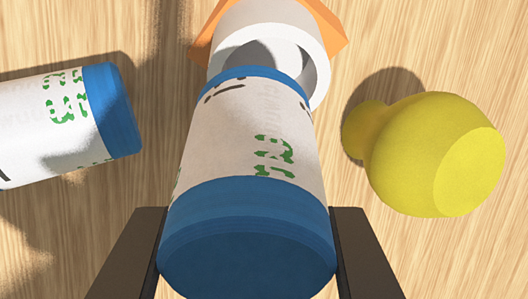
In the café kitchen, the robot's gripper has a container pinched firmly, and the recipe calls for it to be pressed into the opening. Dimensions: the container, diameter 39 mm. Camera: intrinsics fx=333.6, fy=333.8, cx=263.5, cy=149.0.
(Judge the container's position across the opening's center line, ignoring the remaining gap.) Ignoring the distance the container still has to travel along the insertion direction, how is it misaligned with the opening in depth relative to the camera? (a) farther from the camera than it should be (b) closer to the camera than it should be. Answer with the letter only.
b
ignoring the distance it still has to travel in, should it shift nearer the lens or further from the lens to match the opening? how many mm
further from the lens, 6.7 mm
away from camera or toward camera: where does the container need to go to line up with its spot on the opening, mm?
away from camera, 6.7 mm
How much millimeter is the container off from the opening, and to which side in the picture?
6.4 mm to the left
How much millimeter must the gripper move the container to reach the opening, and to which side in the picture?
6.4 mm to the right
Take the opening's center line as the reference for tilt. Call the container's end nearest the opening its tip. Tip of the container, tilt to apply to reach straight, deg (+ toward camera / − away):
4°
